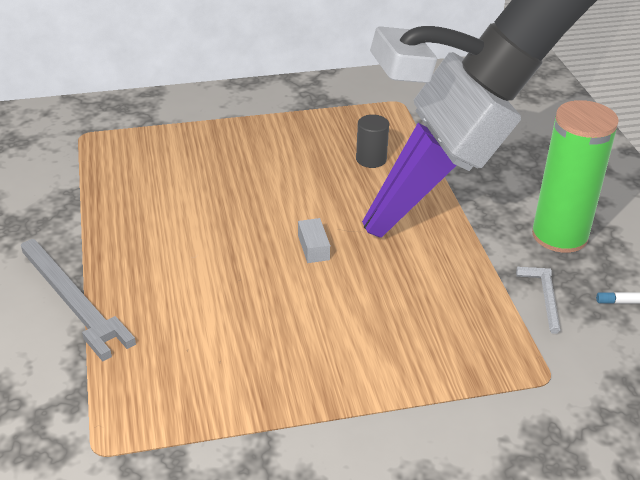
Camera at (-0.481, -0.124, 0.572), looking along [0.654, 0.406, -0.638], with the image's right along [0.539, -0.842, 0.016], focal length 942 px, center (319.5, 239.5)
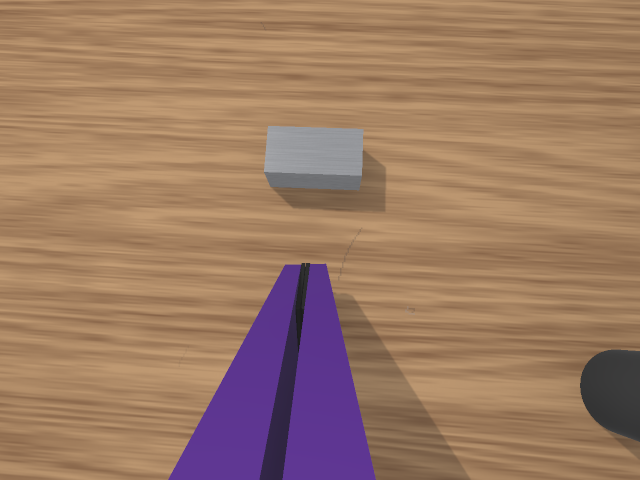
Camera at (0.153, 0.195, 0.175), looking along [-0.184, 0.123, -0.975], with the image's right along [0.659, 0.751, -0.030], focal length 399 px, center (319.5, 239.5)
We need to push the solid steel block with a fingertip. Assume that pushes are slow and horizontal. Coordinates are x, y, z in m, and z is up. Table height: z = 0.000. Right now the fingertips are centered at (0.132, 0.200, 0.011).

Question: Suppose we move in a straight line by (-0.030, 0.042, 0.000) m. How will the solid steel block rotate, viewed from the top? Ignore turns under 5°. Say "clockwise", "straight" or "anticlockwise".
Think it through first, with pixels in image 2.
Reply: The push goes from (306, 281) to (334, 167).
In image 2, it goes mostly up.
The center of mass is at (314, 159).
The push's line passes right of the center of mass.
Pushing up, right of the center of mass, turns it counterclockwise.
Answer: anticlockwise

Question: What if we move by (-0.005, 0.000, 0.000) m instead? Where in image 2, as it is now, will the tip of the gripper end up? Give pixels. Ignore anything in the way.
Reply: (297, 273)
